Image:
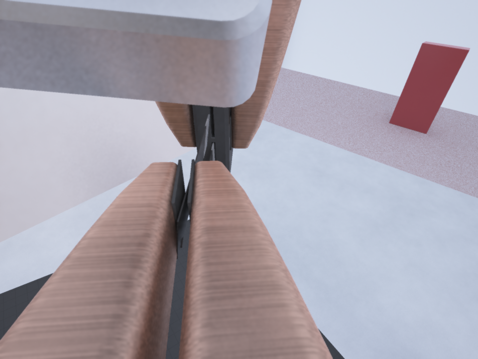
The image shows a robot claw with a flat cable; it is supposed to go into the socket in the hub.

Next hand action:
Roll the flat cable 8 degrees anticlockwise, as seen from its tail end. Shift the flat cable 1.0 mm to the right and 1.3 mm away from the viewer. Then push it straight in.
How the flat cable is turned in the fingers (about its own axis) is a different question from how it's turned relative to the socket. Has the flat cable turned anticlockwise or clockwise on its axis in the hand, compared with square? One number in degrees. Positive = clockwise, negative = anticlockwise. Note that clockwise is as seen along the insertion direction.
+8
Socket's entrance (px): x=212, y=122
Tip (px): x=207, y=130
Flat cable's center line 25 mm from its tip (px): x=198, y=164
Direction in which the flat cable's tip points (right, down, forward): [0.04, -0.62, 0.78]
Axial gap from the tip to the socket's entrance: 10.8 mm
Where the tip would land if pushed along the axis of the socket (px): x=210, y=119
